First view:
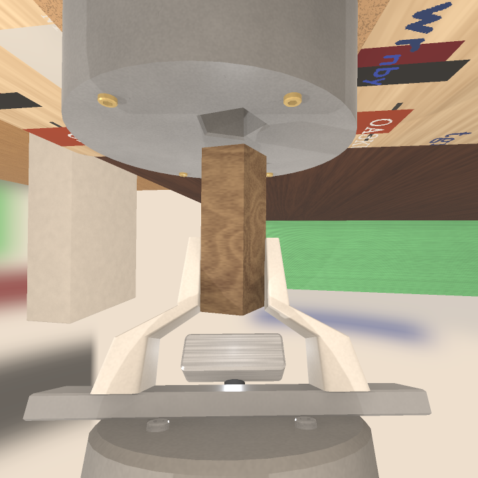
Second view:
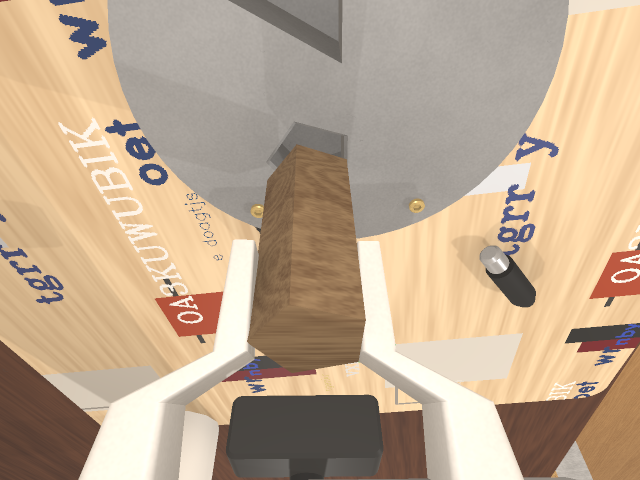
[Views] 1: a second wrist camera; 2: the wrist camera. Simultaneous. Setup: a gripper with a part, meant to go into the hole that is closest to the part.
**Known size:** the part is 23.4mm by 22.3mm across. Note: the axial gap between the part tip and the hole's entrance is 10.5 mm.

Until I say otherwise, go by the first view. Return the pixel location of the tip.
[232, 155]
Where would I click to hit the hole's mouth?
[232, 126]
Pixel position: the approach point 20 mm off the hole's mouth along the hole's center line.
[231, 182]
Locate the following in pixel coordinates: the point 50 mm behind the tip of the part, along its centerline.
[231, 295]
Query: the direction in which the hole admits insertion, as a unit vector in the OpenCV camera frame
[0.01, -1.00, 0.01]
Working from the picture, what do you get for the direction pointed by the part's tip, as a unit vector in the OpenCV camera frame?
[0.01, -1.00, 0.01]
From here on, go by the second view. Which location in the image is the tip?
[310, 180]
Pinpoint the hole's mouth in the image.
[310, 160]
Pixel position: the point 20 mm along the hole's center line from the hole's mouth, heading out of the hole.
[311, 200]
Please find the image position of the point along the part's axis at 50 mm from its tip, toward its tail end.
[310, 326]
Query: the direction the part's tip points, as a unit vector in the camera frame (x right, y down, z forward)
[-0.02, -0.68, 0.73]
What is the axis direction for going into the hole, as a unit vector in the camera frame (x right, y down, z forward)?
[-0.02, -0.68, 0.73]
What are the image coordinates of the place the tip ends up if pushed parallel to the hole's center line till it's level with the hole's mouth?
[310, 160]
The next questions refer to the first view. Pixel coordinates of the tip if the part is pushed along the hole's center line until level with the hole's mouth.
[232, 126]
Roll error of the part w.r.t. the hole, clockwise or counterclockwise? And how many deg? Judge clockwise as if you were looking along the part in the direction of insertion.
clockwise, 3 deg
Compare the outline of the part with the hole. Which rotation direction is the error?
Clockwise
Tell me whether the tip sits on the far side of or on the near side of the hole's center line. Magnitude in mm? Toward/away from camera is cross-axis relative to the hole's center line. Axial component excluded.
0.0 mm
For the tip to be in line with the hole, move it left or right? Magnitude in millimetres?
left, 0.2 mm
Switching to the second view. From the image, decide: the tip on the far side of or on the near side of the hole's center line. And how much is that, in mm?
0.0 mm
